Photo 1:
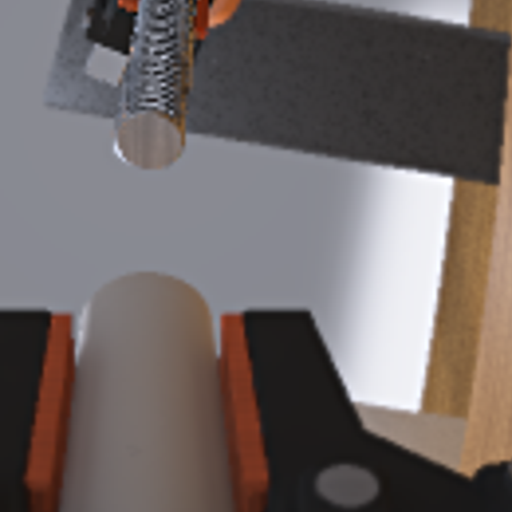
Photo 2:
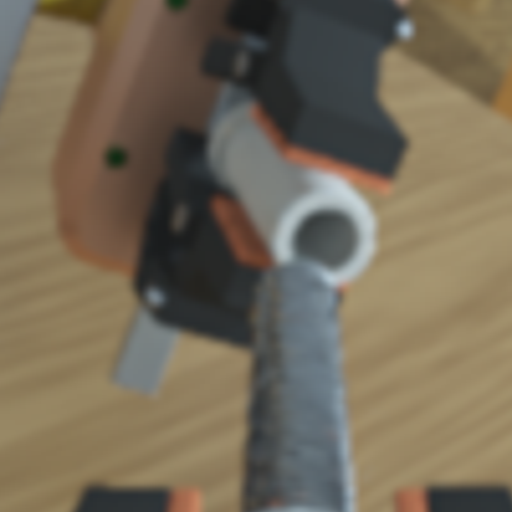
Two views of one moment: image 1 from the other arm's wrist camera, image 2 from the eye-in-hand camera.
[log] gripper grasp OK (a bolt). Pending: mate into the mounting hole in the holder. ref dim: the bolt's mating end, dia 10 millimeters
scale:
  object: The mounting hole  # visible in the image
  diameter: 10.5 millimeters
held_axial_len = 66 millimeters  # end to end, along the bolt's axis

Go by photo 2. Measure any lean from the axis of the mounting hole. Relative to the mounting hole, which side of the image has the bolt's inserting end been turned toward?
Right
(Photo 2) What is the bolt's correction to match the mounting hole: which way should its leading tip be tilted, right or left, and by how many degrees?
Left, 13 degrees
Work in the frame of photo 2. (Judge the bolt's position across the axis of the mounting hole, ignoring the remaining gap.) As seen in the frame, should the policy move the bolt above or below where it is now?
Below
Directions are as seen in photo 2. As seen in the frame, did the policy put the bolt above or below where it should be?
Above
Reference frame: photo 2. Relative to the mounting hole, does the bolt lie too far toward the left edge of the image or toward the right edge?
It lies too far toward the left edge.
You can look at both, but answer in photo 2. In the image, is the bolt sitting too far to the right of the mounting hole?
No
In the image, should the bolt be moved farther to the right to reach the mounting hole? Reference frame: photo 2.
Yes
